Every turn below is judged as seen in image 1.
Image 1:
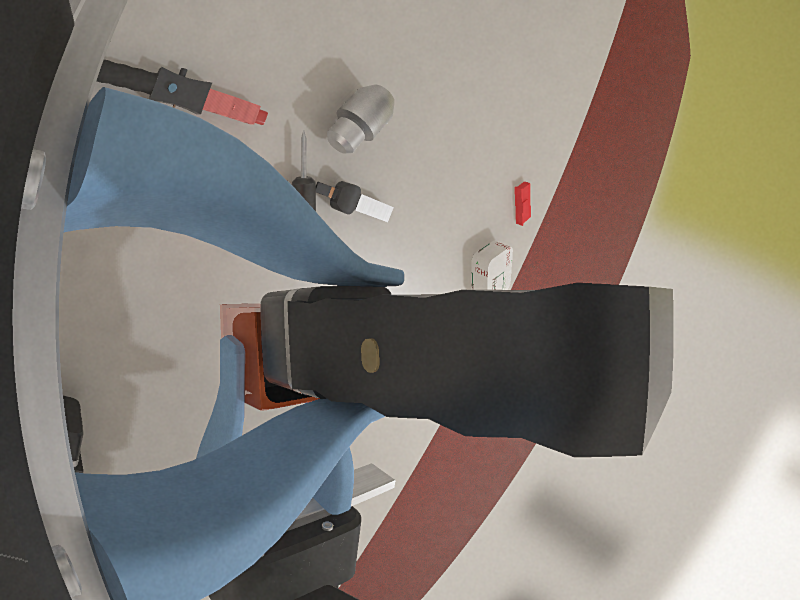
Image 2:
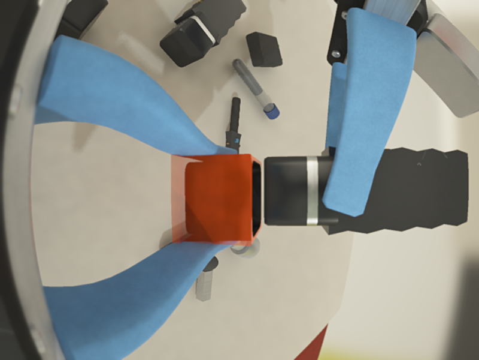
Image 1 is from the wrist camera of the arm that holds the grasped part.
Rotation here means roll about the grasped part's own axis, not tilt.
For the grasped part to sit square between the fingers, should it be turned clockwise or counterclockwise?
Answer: Clockwise
